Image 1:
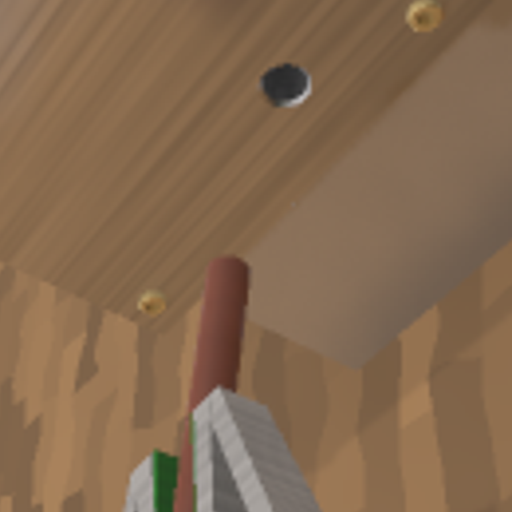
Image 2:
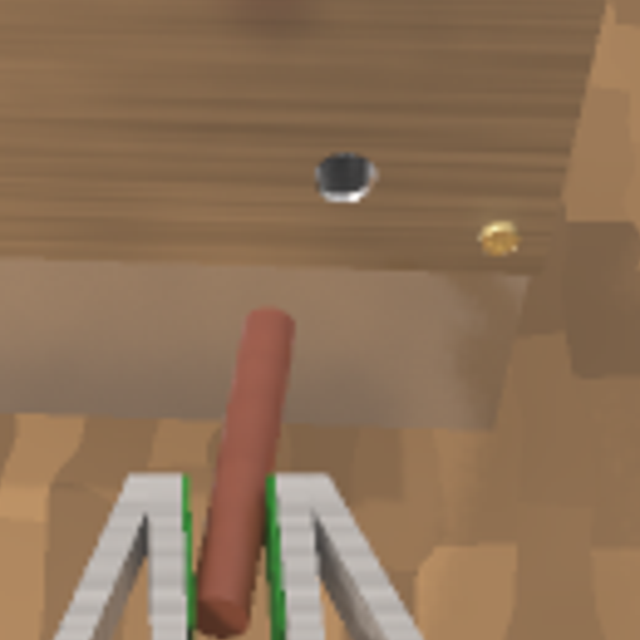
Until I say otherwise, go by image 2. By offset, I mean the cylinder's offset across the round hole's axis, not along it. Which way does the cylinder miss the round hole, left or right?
left
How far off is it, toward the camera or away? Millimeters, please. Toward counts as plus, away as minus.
+3.7 mm
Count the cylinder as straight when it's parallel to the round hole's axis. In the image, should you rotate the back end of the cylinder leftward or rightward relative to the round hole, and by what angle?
Rightward, 7°
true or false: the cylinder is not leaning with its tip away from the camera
false
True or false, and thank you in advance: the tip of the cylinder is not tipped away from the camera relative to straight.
False
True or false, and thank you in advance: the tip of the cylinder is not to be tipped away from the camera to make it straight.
True
